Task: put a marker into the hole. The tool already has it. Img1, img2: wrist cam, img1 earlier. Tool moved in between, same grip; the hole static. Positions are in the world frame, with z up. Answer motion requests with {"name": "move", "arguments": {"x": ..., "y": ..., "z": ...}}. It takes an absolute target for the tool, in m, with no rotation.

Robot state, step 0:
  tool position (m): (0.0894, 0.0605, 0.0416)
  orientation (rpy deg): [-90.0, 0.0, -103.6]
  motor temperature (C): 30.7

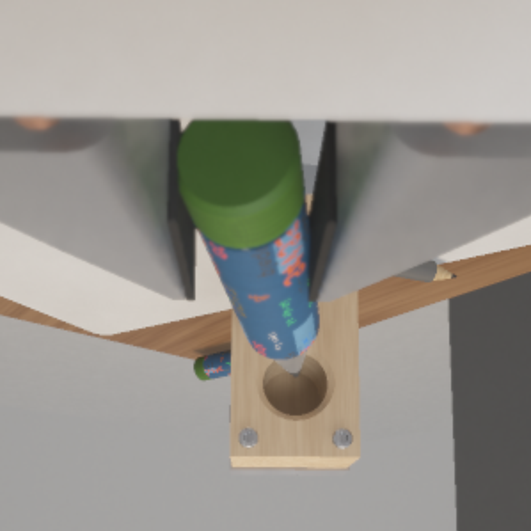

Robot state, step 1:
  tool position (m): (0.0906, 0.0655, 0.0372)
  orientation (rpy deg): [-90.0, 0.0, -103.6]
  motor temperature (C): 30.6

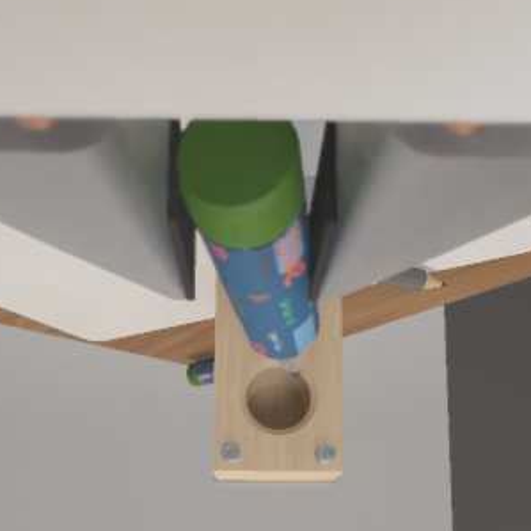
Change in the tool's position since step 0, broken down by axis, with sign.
(0.0012, 0.0050, -0.0044)
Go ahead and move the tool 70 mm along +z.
{"name": "move", "arguments": {"x": 0.0906, "y": 0.0655, "z": 0.1072}}
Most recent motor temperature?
30.6 C
